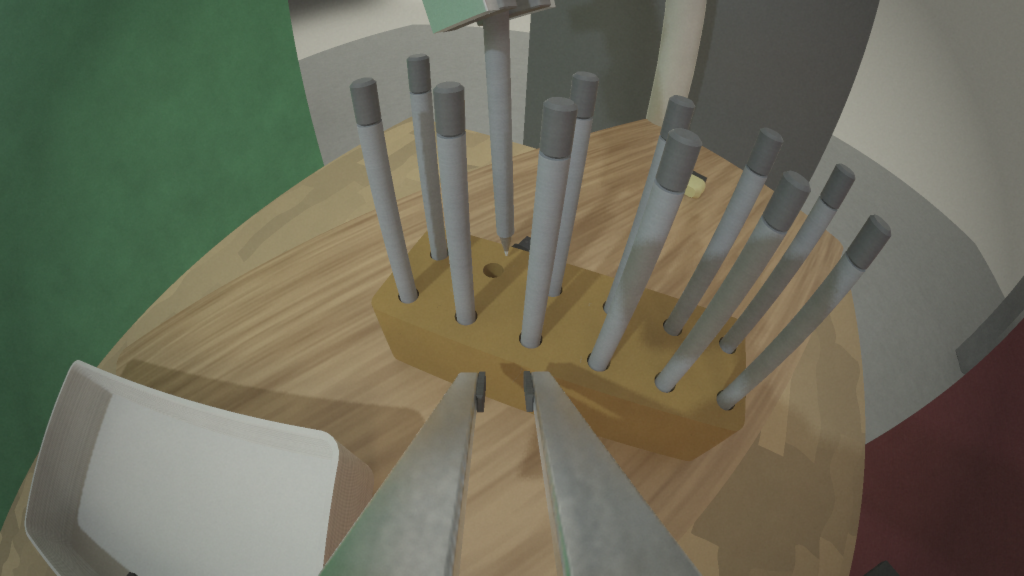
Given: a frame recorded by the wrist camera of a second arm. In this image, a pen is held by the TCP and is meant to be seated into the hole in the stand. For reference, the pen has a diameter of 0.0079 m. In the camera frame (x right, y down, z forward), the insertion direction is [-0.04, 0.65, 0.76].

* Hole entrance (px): (493, 270)
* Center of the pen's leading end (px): (506, 255)
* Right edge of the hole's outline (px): (503, 270)
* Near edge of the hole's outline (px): (492, 277)
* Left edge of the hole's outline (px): (482, 270)
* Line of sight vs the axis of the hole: 44°
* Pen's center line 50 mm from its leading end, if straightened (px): (510, 162)
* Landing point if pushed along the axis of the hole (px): (506, 258)
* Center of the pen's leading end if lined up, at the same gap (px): (493, 267)
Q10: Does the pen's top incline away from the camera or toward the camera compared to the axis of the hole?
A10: Toward
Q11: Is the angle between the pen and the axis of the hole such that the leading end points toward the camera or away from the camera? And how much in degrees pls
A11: Away, 4°
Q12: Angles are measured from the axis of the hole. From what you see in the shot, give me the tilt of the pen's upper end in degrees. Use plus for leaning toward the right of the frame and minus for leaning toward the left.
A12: -3°
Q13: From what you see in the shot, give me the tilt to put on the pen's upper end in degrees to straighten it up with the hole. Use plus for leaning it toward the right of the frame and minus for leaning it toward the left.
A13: 3°
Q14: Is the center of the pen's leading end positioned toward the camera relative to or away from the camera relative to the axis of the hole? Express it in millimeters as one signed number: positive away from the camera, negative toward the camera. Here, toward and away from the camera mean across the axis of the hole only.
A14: 8.1
